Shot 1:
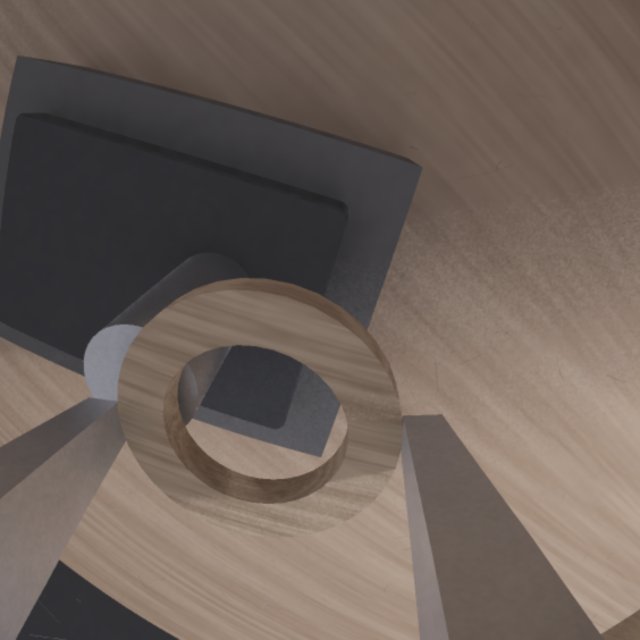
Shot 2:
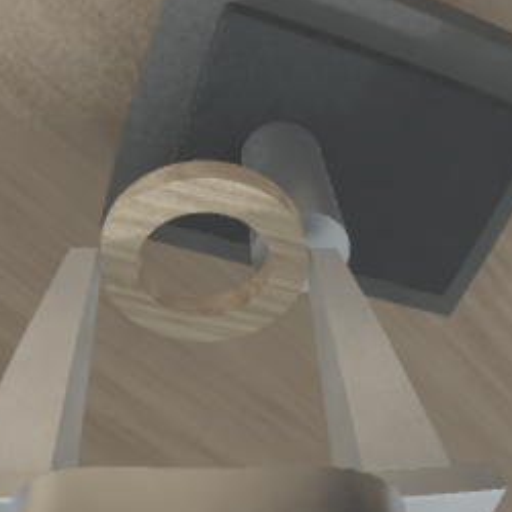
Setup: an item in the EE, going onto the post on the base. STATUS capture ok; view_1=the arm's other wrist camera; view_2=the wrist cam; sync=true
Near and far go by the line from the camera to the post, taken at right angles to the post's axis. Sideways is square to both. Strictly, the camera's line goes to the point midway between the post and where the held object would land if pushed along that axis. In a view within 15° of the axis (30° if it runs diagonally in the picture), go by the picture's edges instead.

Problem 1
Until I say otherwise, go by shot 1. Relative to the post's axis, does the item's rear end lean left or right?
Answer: left
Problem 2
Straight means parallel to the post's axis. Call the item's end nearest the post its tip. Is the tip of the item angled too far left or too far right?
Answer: Too far right
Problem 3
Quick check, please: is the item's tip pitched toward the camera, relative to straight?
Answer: No
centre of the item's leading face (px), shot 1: (260, 410)
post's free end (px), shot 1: (138, 383)
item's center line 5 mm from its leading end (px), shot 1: (255, 425)
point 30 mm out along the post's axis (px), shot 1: (53, 492)
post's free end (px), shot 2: (301, 253)
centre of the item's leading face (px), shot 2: (203, 247)
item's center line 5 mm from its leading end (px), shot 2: (203, 261)
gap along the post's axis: 1.5 mm
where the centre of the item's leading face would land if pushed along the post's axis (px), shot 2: (203, 244)
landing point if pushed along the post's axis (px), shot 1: (262, 405)
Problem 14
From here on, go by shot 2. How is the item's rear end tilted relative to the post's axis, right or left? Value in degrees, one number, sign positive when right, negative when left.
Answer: 0
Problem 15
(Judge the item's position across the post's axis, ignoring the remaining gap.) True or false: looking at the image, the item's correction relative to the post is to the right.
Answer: True
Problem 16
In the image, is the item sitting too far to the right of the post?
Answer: No
